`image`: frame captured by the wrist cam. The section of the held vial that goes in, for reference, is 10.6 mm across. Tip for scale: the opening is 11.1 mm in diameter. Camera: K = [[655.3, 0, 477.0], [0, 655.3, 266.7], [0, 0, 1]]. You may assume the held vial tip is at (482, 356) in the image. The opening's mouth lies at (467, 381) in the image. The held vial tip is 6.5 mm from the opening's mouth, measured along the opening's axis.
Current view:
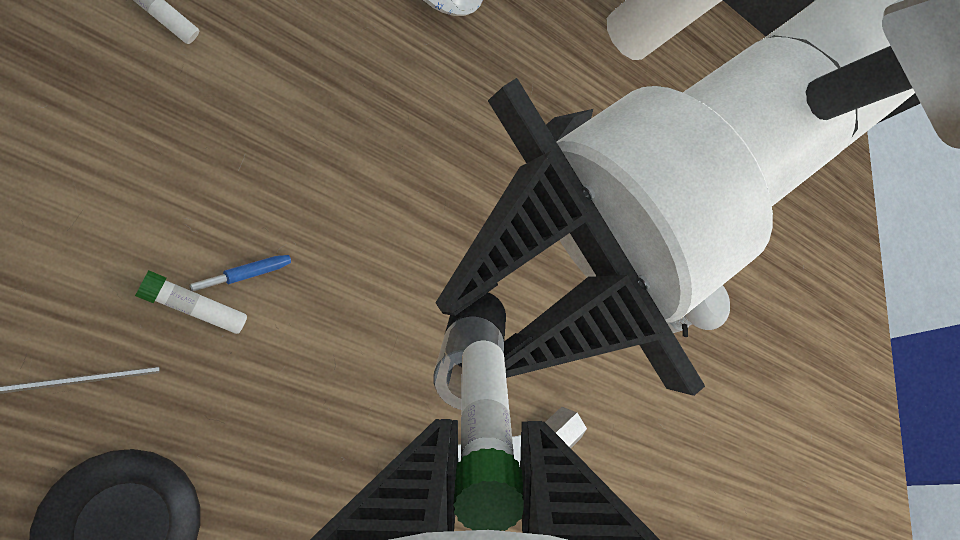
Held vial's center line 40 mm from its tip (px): (488, 472)
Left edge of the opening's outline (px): (446, 377)
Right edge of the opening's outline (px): (487, 384)
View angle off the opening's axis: 28.6 degrees
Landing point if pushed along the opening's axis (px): (484, 345)

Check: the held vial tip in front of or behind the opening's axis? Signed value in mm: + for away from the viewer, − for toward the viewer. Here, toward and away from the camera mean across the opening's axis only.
-11.0

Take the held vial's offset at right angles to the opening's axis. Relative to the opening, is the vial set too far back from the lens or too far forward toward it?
Too far forward toward the lens, 11.0 mm.

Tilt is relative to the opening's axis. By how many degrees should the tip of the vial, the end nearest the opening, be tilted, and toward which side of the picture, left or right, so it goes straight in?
5.9° to the right

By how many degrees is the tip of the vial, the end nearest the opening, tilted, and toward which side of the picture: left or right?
5.9° to the left

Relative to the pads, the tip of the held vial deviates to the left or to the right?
Left

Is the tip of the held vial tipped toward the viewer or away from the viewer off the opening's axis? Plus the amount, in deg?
Toward, 7.2 degrees
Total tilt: 9.3 degrees
